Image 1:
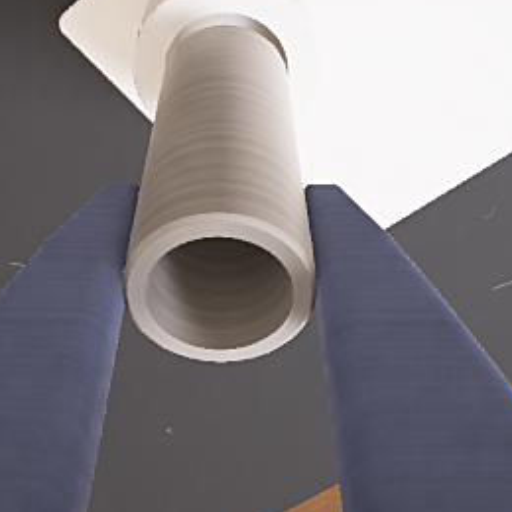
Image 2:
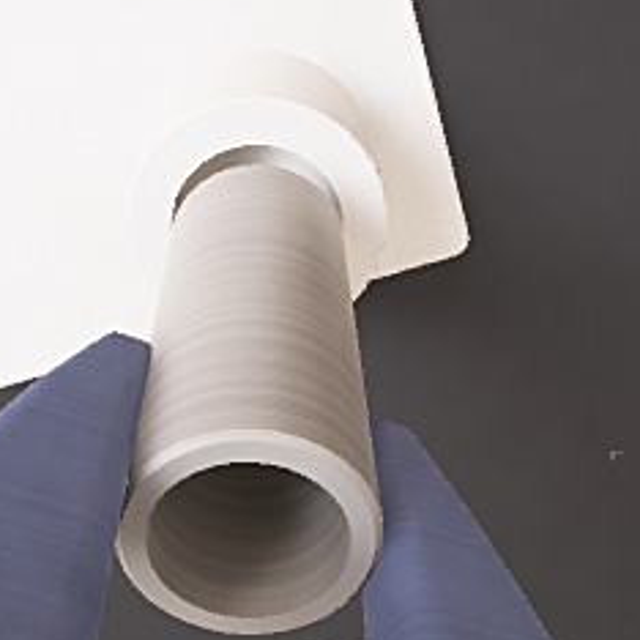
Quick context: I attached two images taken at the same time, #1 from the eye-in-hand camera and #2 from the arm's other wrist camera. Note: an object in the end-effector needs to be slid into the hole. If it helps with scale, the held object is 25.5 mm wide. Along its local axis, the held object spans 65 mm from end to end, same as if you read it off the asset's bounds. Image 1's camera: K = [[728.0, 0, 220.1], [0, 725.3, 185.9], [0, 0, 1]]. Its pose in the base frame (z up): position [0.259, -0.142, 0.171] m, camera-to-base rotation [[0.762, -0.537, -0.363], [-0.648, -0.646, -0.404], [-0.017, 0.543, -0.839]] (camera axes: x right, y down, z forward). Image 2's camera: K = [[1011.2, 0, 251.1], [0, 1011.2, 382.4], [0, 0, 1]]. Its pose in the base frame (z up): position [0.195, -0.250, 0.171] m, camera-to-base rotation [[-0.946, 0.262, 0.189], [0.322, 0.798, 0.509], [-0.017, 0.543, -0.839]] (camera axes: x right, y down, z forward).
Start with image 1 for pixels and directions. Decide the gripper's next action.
It's lined up and straight, so slide it straight in.
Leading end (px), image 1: (225,84)
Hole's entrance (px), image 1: (226,72)
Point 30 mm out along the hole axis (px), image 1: (224,141)
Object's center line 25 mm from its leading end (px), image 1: (223,144)
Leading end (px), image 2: (257,246)
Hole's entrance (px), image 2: (257,227)
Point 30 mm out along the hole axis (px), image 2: (254,325)
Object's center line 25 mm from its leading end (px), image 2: (254,331)
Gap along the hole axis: 6.4 mm
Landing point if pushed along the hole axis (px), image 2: (257,229)
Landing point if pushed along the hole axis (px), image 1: (225,71)
